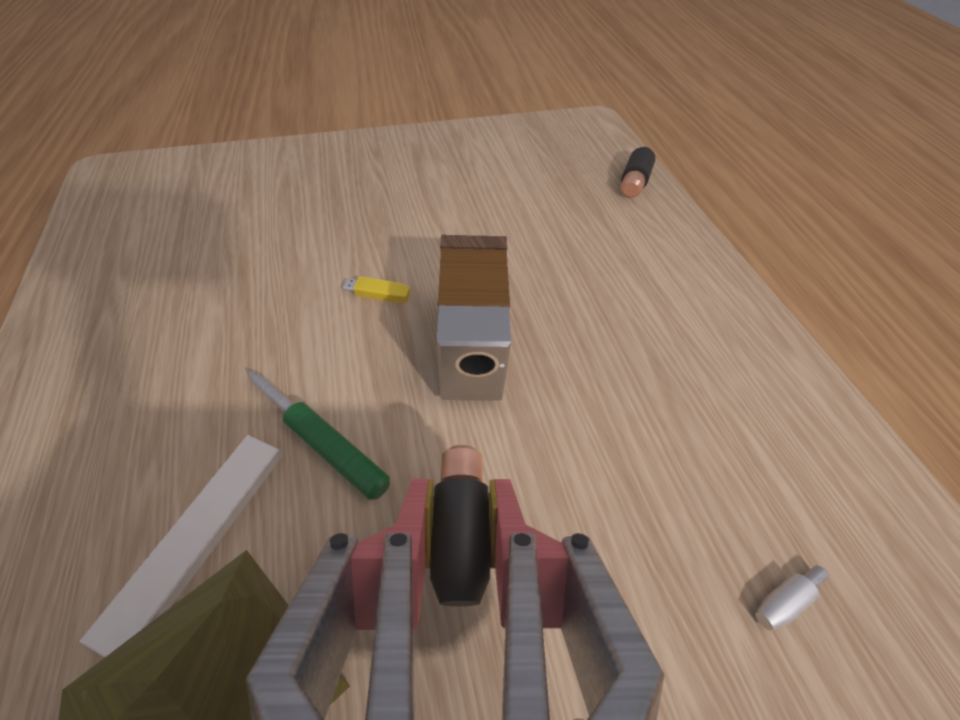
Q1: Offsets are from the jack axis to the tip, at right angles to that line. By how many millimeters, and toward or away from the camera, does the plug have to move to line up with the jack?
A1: 4 mm away from the camera.
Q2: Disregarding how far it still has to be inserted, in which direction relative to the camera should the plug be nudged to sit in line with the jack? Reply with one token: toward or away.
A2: away
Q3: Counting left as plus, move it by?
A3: -6 mm
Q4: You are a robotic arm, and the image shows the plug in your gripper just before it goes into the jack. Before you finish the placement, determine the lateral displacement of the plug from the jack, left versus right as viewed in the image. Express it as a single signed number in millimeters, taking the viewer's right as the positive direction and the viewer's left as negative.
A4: -6 mm
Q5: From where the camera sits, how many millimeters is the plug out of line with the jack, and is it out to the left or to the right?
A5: 6 mm, to the left
